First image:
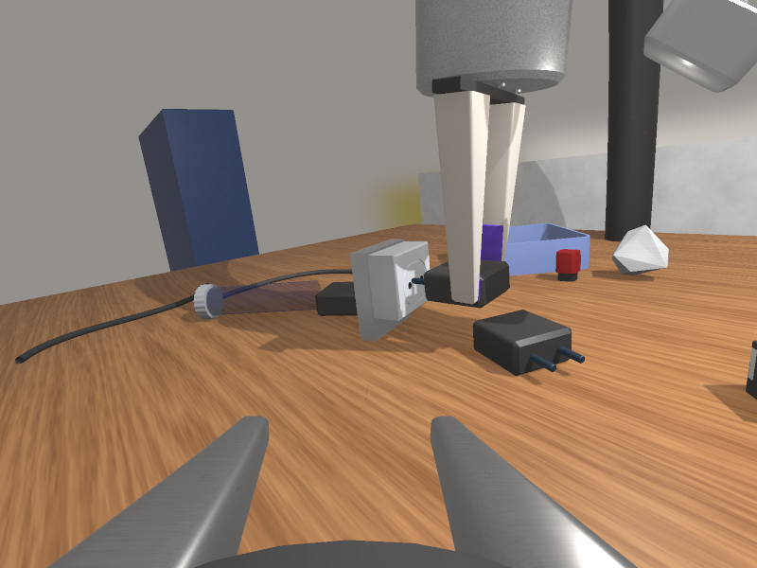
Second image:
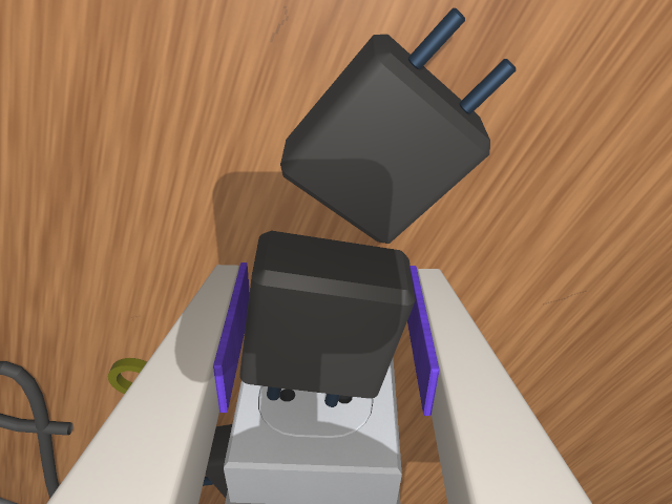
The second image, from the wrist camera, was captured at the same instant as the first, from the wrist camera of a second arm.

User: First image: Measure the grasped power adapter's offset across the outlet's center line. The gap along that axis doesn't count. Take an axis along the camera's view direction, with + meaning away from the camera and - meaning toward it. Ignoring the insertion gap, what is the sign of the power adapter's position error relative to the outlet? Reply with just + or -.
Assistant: +

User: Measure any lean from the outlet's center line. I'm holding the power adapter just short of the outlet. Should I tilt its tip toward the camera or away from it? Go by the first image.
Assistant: Toward the camera.

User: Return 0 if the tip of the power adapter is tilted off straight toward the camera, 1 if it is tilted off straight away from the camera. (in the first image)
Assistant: 1

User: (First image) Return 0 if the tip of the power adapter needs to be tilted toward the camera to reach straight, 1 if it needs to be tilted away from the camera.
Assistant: 0

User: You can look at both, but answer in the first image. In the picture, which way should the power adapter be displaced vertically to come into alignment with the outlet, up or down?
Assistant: Down

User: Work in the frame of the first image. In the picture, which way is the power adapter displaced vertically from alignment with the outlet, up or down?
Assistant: Up

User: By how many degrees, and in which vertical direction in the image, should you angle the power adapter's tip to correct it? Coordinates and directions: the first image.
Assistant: 2.3° down
